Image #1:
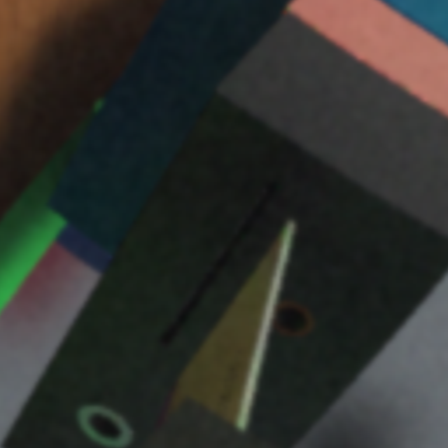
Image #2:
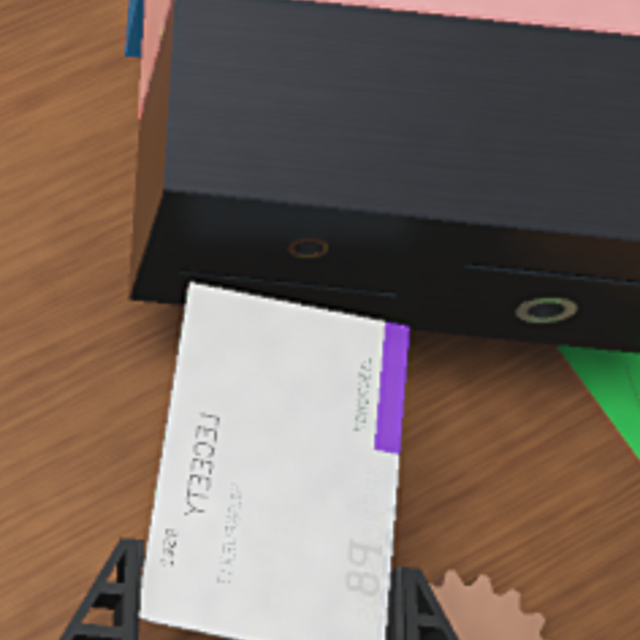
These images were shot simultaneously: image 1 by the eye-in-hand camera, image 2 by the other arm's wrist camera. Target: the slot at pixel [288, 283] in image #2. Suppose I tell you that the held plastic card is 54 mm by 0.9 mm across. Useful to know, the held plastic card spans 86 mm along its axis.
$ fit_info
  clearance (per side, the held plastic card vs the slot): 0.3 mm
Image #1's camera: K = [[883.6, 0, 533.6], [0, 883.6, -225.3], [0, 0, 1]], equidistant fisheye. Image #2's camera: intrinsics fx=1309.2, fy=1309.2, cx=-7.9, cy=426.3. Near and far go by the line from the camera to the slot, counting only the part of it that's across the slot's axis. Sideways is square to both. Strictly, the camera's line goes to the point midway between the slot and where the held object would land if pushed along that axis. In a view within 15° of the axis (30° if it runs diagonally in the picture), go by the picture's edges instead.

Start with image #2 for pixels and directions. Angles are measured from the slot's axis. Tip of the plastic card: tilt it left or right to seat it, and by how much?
Left by 5°
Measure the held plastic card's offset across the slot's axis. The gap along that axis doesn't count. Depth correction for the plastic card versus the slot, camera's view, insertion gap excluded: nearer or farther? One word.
farther
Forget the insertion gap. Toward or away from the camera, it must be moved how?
Away from the camera
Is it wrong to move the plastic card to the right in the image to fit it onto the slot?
Yes
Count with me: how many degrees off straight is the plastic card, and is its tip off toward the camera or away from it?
5 degrees, away from the camera.
